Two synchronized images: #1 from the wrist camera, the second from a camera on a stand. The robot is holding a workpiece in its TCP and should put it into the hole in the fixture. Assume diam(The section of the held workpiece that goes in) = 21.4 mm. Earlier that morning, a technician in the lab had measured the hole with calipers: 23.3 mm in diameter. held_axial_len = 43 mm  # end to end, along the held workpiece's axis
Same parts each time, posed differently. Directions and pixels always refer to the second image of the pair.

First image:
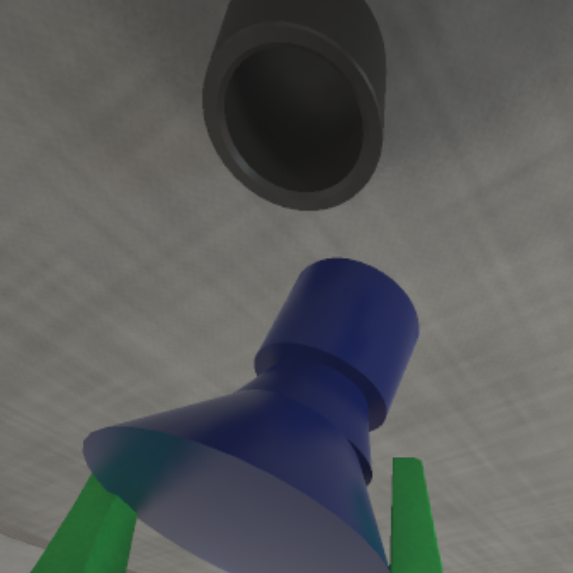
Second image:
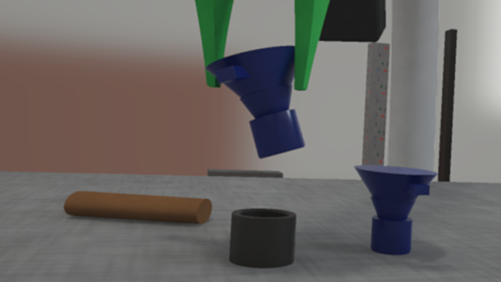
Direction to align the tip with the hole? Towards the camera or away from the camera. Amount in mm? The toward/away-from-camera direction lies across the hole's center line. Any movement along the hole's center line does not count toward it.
Away, 15.2 mm

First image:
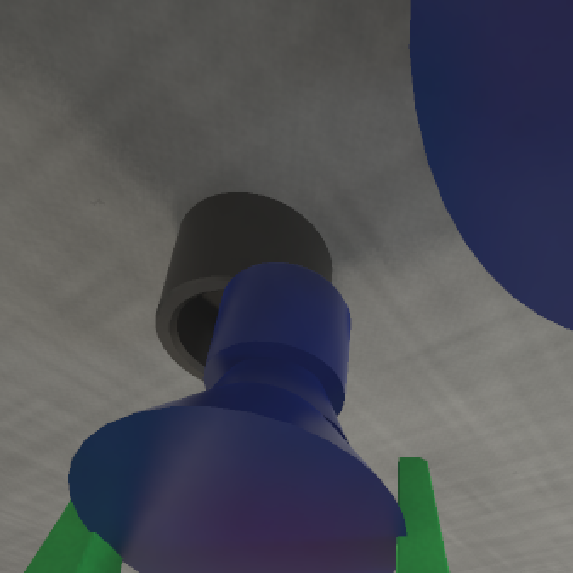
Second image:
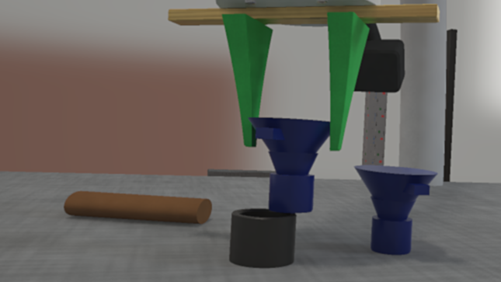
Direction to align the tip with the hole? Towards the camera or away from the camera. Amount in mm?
Towards, 4.7 mm

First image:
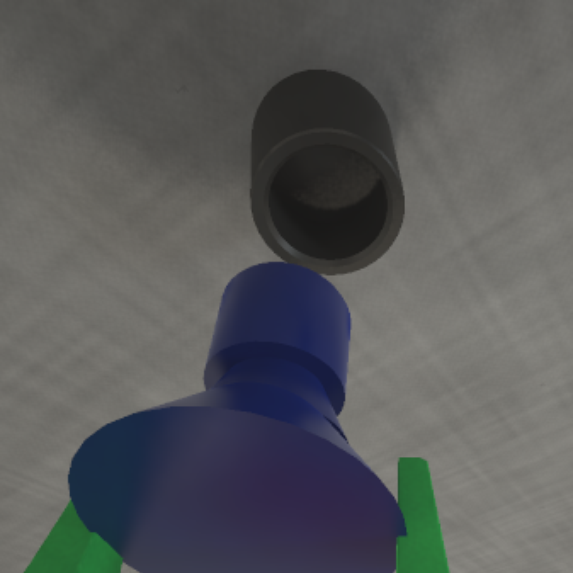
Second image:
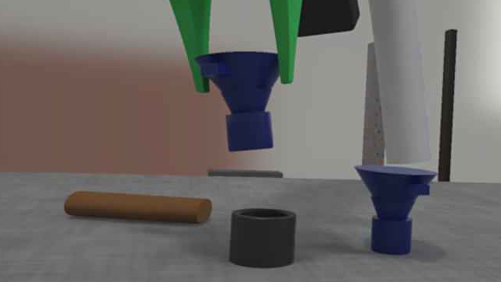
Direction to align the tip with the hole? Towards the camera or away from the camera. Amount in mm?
Towards, 4.0 mm

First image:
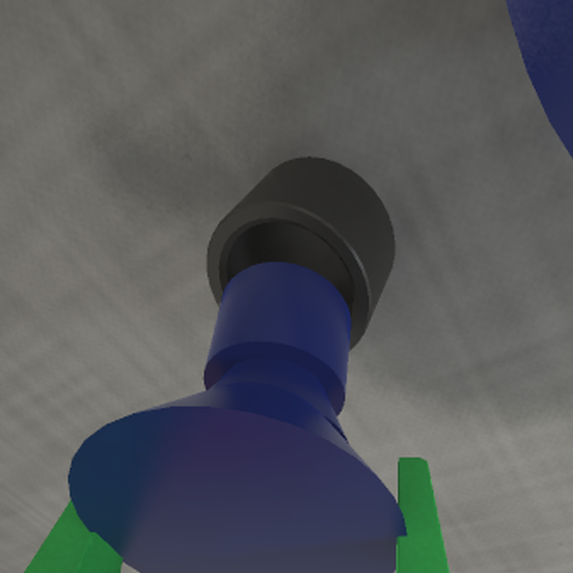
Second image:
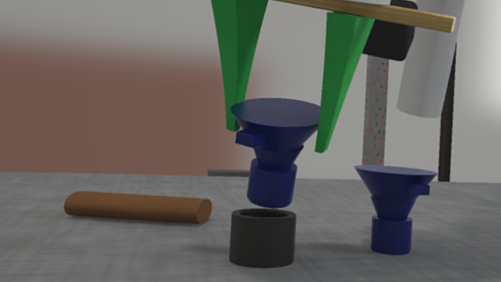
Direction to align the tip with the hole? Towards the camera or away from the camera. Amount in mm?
Away, 0.8 mm

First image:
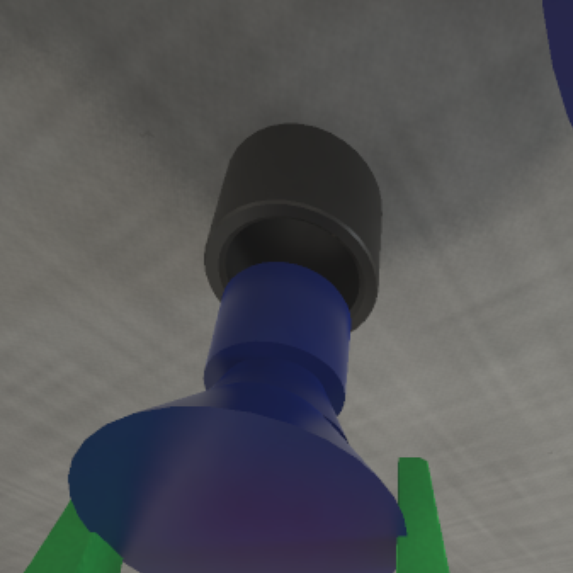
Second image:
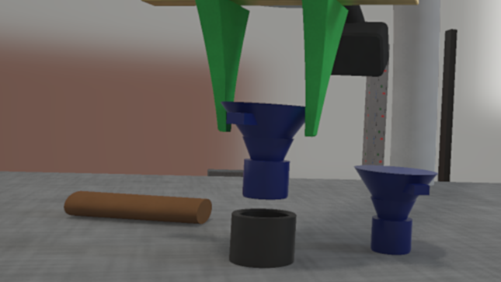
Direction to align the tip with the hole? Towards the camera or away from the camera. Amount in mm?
0.0 mm

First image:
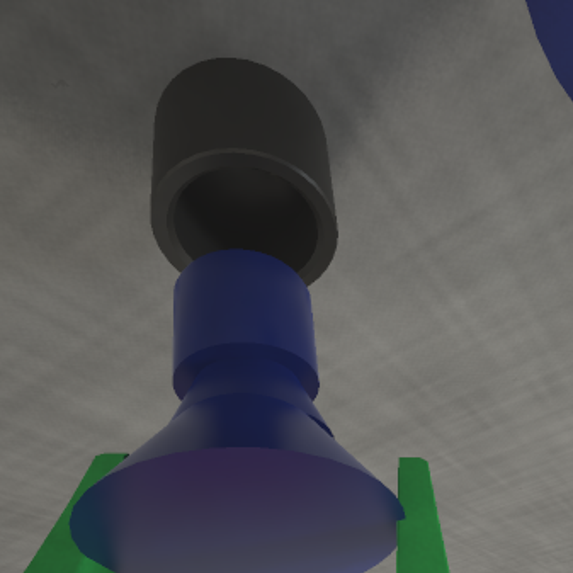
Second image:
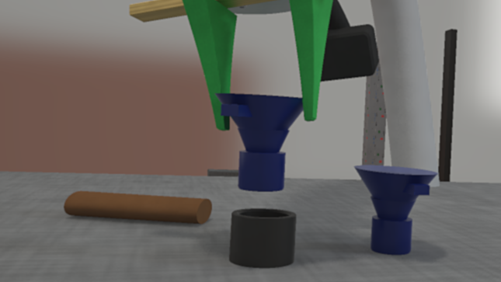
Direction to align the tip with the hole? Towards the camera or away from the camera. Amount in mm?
Away, 1.3 mm
